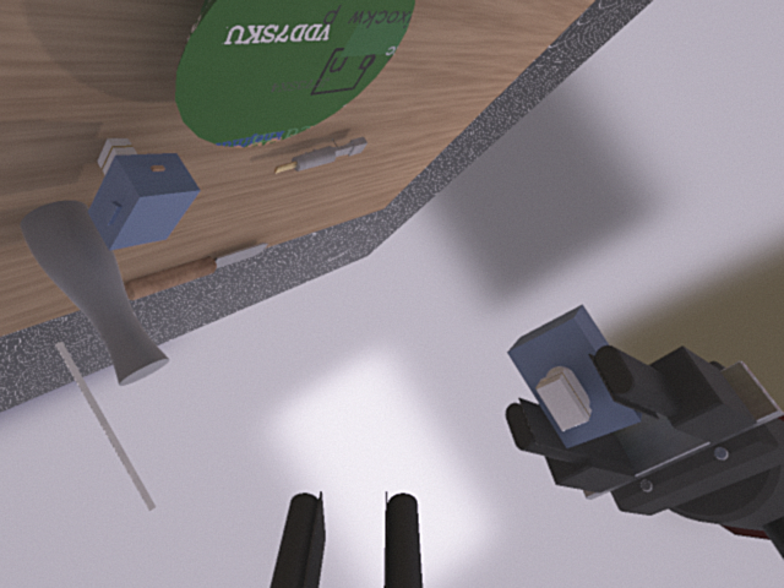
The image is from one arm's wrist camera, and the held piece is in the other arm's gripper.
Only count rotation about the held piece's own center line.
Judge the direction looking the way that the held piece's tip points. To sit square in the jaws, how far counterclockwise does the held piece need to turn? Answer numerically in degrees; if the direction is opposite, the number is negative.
-7
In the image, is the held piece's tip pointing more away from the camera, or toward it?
Toward
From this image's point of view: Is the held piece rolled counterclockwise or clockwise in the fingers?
Clockwise
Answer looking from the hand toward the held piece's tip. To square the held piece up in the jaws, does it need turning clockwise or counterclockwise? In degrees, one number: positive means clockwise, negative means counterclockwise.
7
